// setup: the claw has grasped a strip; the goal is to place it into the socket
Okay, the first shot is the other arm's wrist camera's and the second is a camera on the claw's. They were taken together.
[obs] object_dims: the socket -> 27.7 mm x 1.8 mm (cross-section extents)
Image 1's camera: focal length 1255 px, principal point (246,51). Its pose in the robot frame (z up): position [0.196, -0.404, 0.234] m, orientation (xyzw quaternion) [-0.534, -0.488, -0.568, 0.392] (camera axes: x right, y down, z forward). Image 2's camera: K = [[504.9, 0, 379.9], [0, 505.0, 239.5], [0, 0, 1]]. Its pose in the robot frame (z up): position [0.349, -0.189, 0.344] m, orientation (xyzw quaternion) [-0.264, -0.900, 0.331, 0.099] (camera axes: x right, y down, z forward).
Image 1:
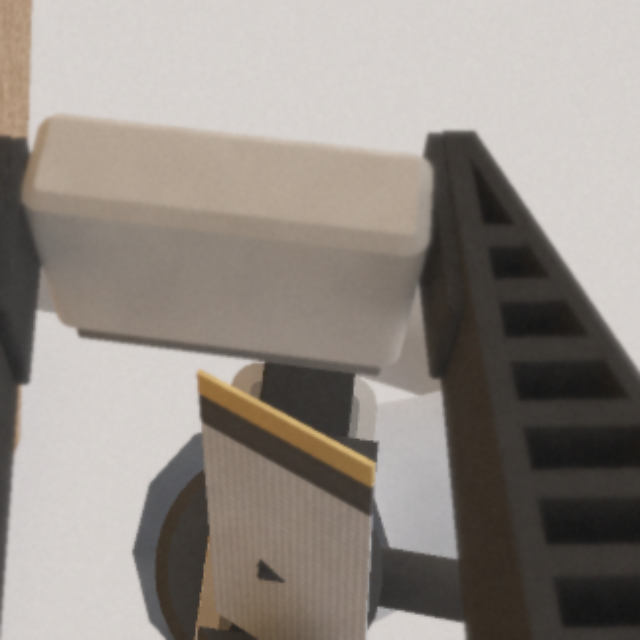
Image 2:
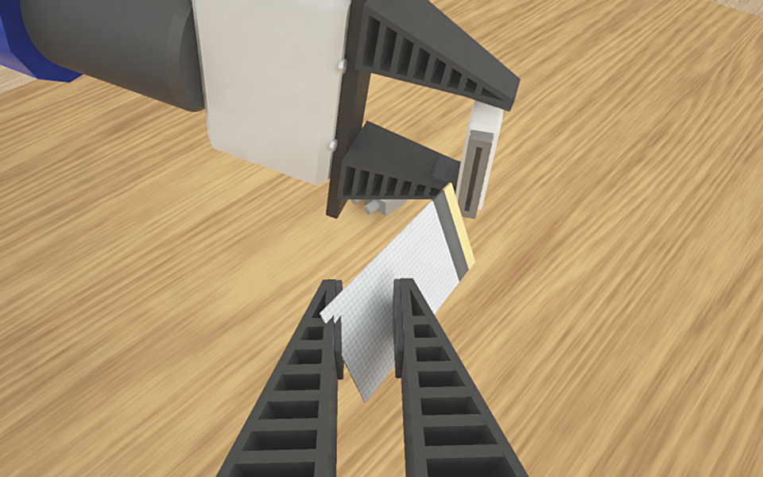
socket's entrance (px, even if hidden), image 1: (231,325)
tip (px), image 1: (282,415)
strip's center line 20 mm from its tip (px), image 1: (284,511)
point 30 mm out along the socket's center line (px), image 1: (234,419)
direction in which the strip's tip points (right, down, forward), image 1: [-0.03, -0.82, -0.58]
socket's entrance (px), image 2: (472,181)
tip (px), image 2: (462,224)
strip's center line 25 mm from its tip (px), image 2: (417,275)
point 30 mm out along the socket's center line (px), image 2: (457,246)
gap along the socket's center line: 26.8 mm
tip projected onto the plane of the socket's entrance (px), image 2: (475,167)
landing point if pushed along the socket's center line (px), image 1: (288,331)
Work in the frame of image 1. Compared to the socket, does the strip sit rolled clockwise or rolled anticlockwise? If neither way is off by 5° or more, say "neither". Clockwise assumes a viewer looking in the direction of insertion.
anticlockwise
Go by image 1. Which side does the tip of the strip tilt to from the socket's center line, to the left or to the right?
left
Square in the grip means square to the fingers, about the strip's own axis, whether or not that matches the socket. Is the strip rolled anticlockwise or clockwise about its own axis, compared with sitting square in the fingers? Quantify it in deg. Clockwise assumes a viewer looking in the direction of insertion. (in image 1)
23.8° anticlockwise
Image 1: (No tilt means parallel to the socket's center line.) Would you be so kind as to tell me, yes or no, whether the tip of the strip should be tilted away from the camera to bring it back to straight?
No
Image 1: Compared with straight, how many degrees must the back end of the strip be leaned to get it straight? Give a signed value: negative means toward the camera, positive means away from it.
+19.2°
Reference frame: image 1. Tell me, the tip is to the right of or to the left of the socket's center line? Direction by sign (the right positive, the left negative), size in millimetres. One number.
6.2
